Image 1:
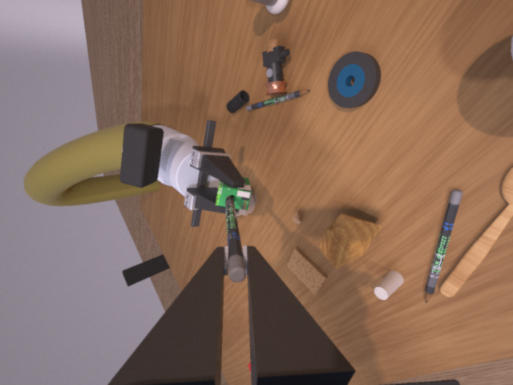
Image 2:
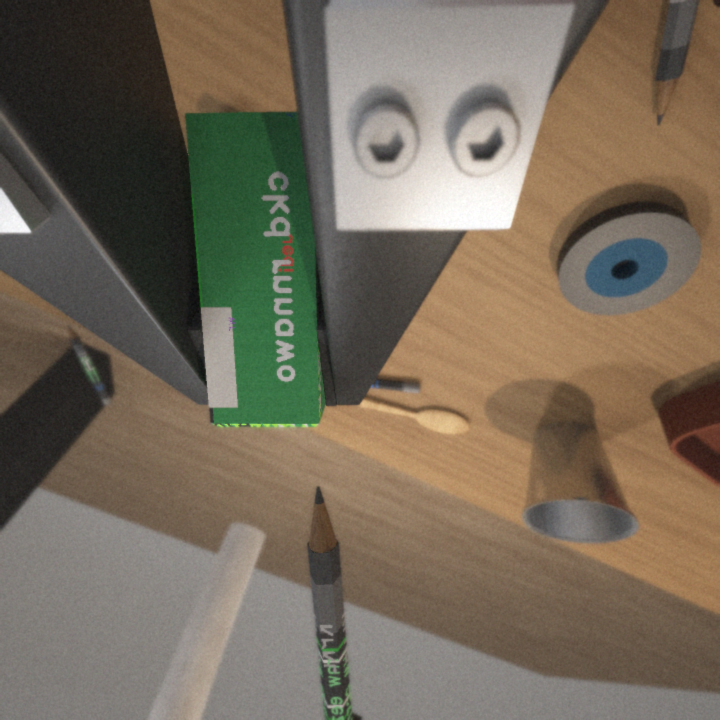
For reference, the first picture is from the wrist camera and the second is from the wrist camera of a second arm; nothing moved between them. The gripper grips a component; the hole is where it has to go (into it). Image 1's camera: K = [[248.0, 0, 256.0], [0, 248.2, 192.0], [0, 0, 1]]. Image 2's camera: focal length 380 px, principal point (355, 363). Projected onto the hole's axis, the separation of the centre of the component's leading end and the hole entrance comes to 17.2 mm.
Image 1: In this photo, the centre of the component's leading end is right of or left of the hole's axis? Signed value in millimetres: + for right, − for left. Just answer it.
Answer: -2.9

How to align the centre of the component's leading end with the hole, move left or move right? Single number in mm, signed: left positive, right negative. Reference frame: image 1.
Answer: -2.9

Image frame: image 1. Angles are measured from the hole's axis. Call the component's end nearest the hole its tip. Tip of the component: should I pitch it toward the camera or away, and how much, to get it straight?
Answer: Toward, 2°

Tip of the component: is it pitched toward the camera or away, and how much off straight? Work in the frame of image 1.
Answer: Away, 2°
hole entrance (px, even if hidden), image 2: (279, 405)
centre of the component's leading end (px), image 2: (318, 486)
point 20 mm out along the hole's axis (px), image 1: (231, 206)
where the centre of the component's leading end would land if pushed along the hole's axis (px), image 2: (316, 411)
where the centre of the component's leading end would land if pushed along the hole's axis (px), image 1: (229, 189)

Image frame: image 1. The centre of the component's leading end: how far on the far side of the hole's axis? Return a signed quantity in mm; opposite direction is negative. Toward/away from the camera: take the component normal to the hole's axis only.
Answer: -9.0

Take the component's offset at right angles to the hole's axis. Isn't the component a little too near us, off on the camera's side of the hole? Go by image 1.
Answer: Yes
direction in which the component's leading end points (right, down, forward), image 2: [-0.06, -0.97, -0.24]

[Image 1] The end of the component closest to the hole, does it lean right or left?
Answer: It leans left.

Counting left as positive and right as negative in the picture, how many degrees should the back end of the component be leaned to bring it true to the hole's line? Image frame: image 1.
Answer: 3°
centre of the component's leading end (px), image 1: (228, 195)
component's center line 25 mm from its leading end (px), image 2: (326, 582)
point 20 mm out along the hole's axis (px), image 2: (283, 488)
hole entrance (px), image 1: (231, 198)

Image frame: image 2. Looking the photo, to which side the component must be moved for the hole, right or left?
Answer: Left
